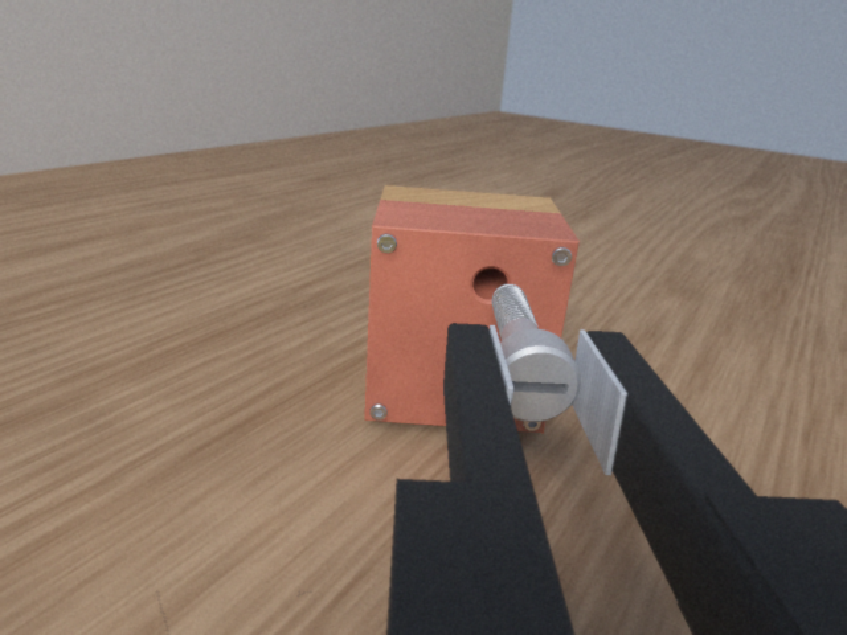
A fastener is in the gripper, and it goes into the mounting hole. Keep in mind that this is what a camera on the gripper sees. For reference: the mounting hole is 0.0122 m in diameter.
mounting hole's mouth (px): [490, 285]
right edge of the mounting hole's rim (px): [507, 281]
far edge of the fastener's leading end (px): [511, 314]
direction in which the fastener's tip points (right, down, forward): [0.00, -0.41, 0.91]
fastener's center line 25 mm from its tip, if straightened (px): [517, 331]
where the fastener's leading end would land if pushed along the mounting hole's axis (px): [506, 293]

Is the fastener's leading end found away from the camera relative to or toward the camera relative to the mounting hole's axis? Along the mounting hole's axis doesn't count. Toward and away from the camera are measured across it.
away

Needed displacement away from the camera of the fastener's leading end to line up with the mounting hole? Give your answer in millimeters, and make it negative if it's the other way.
-4

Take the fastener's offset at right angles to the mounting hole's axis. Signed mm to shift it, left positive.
5 mm

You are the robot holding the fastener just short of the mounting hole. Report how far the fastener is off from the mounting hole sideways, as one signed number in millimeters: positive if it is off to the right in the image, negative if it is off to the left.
+5 mm
